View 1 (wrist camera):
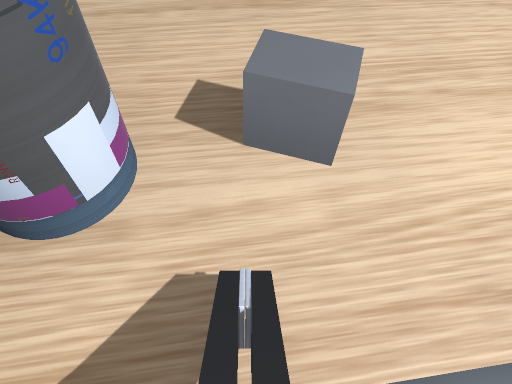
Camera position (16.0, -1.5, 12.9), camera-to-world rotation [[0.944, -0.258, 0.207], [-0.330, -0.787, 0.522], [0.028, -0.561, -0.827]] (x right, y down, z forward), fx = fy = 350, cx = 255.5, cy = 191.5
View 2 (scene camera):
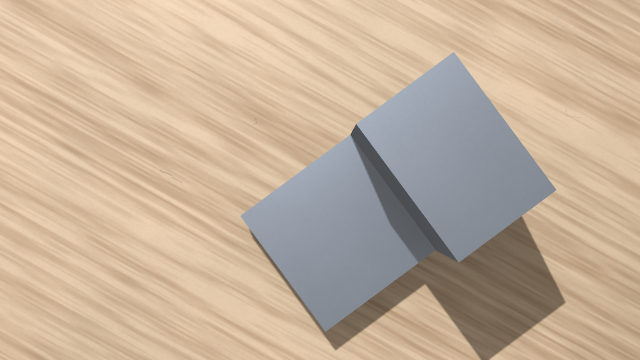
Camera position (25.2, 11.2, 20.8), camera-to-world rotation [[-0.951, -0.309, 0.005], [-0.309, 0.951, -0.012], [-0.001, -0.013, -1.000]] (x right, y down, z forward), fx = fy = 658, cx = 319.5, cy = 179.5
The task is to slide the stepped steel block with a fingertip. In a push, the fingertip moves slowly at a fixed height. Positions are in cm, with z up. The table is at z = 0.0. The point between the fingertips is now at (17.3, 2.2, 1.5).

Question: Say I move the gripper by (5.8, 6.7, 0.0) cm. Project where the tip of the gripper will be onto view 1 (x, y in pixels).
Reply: (319, 113)

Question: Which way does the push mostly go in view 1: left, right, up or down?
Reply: up

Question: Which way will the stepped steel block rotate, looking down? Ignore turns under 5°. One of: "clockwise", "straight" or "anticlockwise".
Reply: anticlockwise
